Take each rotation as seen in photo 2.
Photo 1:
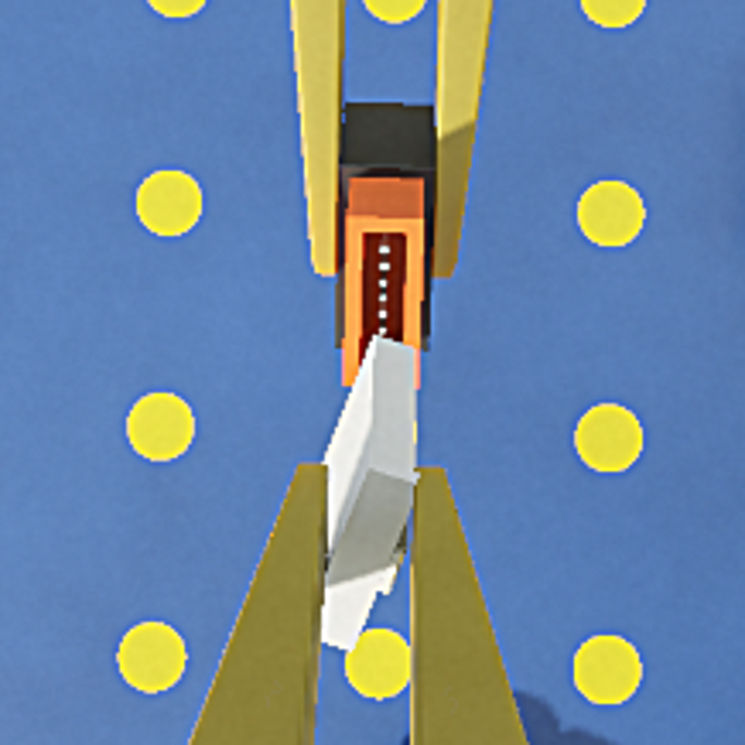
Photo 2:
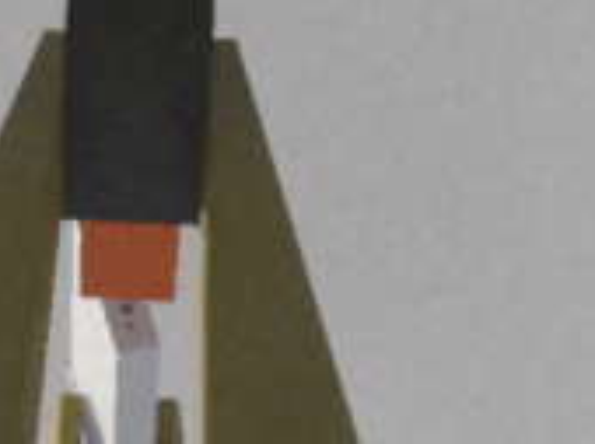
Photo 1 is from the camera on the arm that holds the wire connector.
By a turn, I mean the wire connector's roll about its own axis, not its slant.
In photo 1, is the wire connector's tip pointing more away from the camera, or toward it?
away

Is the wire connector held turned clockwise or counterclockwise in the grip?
counterclockwise

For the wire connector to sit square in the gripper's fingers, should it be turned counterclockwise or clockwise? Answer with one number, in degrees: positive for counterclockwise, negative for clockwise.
-18

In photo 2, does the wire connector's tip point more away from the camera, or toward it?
toward
